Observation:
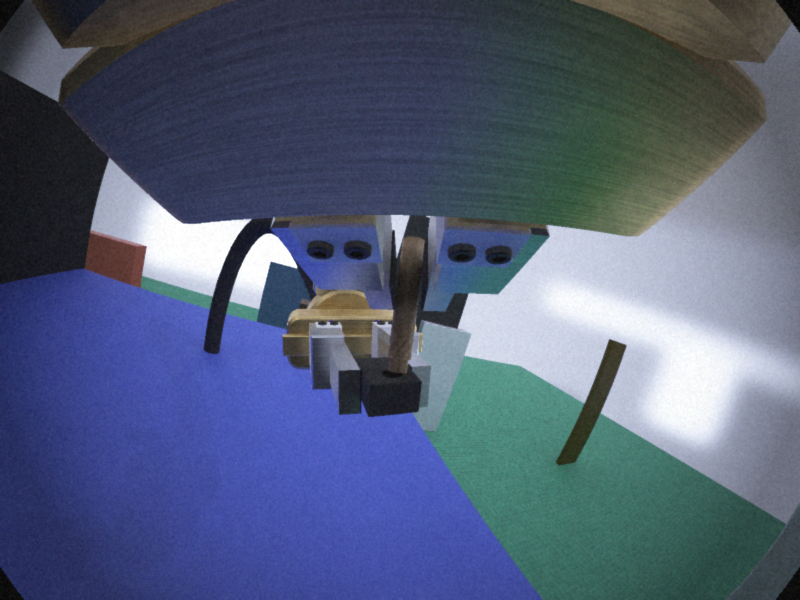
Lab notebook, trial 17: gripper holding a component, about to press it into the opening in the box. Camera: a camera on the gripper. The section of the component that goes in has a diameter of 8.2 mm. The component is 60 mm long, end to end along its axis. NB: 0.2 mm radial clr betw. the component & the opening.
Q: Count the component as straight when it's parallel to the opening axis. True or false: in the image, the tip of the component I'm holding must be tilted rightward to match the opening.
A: True
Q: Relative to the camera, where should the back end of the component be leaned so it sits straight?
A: Toward the camera
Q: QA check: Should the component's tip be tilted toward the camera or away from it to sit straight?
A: The tip should be tilted 18° away from the camera.
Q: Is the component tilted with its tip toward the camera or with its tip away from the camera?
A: It's tilted 18° with its tip toward the camera.
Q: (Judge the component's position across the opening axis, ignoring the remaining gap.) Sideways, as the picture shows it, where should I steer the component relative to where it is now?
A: Further left
